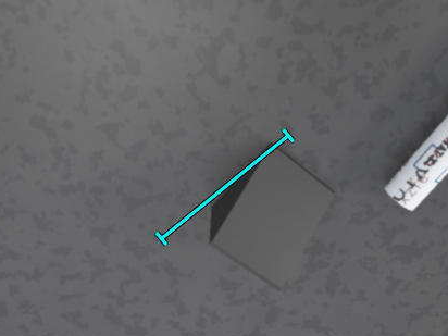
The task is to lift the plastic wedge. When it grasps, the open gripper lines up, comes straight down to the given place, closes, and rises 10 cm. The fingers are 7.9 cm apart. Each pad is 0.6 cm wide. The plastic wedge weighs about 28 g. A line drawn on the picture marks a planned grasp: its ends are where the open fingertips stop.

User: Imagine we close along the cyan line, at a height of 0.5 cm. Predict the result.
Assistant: It slips out as the fingers close.
